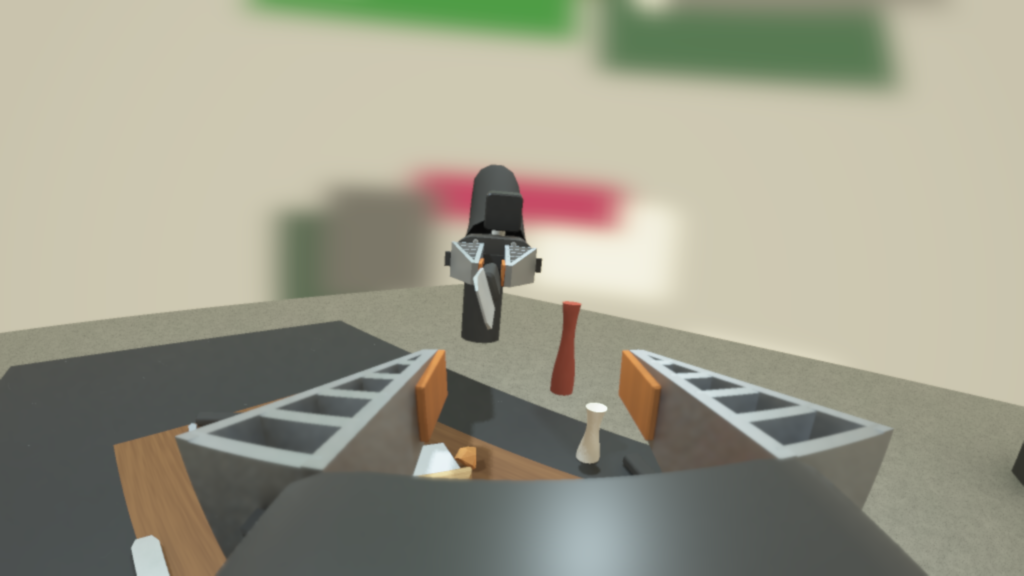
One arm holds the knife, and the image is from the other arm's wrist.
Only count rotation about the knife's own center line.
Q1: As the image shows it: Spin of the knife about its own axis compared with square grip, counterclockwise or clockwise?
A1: counterclockwise
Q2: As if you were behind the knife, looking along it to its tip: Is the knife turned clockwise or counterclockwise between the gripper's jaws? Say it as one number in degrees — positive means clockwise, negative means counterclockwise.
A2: 20
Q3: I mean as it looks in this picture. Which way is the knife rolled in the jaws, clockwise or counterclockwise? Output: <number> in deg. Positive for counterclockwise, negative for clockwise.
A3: 20
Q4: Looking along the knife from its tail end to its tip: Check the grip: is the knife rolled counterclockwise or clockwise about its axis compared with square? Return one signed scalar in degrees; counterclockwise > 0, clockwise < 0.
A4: -20
